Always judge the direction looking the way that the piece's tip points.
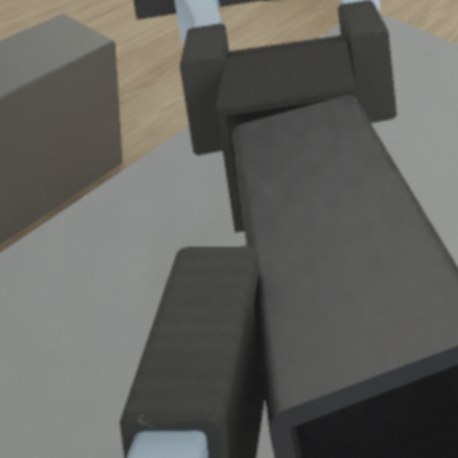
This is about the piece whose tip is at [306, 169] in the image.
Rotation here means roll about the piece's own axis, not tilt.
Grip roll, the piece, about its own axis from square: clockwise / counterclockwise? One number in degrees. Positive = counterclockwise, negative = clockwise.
10

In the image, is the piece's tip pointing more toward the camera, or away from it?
away
